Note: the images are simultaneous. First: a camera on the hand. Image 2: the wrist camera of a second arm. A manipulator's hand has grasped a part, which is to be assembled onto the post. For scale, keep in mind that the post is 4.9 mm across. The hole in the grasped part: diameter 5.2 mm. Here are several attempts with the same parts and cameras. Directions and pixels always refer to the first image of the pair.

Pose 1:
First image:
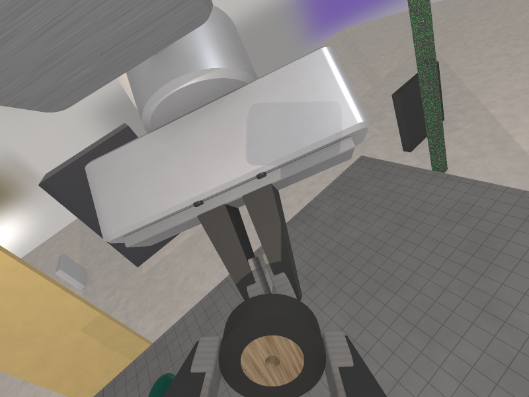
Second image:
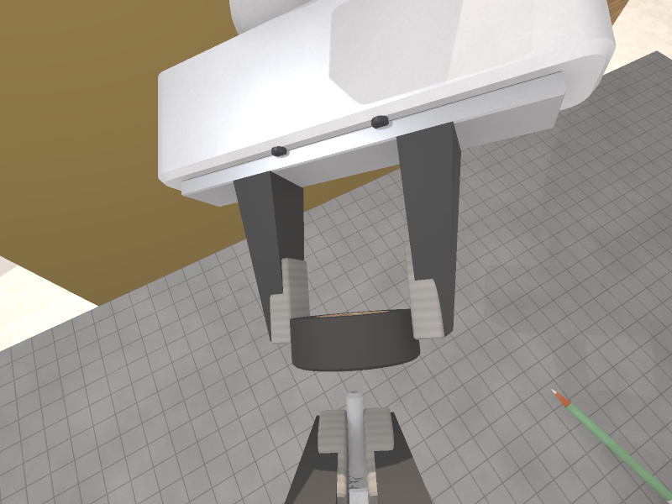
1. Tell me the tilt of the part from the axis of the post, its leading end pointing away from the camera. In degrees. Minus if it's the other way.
0
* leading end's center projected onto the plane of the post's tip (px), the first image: (272, 316)

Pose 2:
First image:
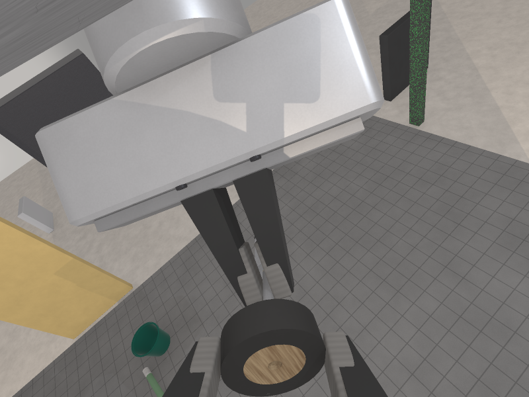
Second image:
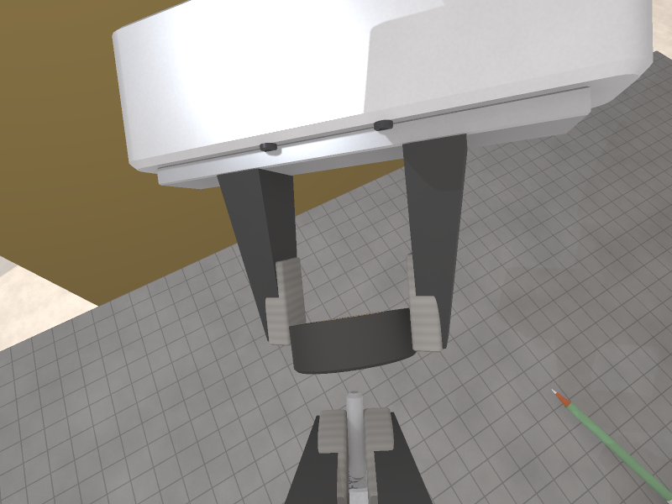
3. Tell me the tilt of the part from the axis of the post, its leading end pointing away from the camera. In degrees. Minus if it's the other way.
0
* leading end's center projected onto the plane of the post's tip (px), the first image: (268, 313)

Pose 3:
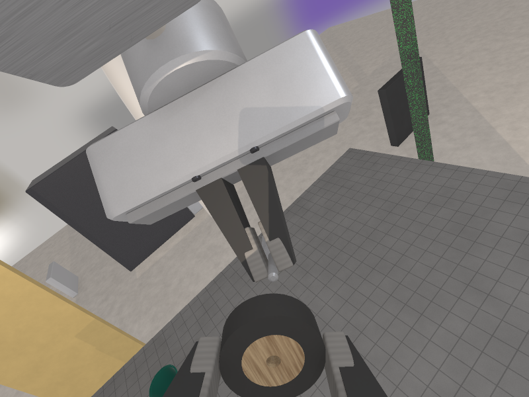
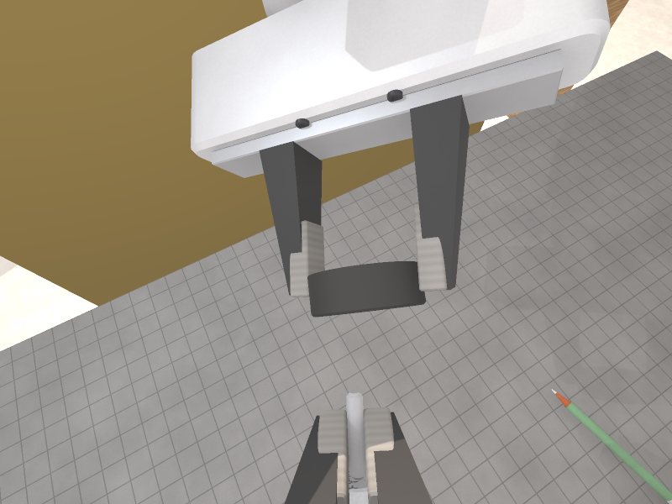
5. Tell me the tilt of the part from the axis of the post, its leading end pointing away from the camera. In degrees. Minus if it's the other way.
0
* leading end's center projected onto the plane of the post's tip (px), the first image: (270, 297)

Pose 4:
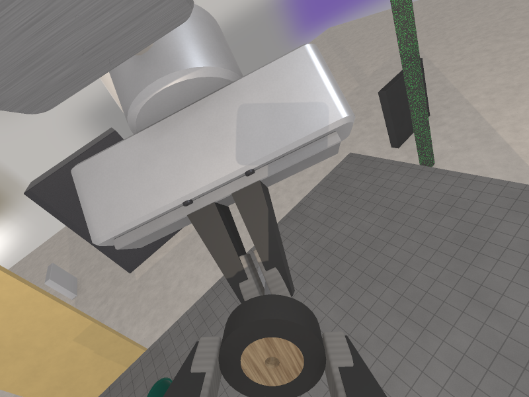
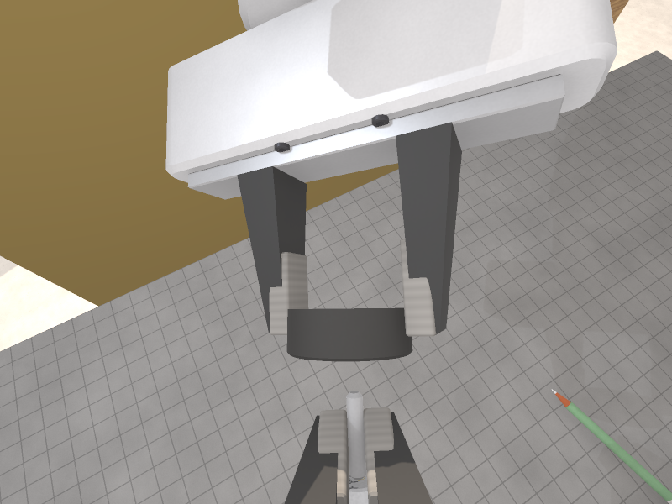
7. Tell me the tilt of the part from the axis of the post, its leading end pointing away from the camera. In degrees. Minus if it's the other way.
-2
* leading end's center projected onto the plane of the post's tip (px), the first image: (272, 314)

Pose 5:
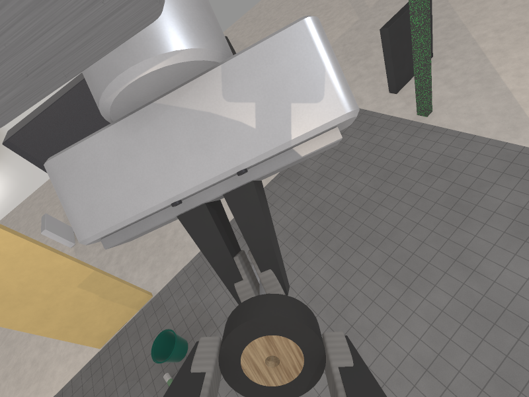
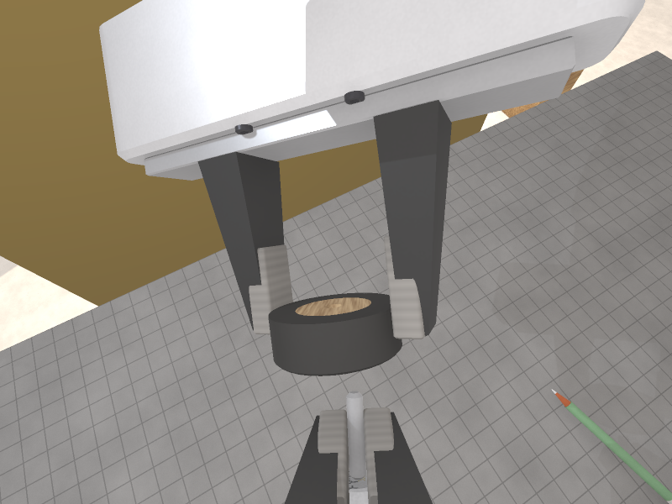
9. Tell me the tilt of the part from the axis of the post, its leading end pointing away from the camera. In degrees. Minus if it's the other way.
+11
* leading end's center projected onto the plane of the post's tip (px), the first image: (271, 307)
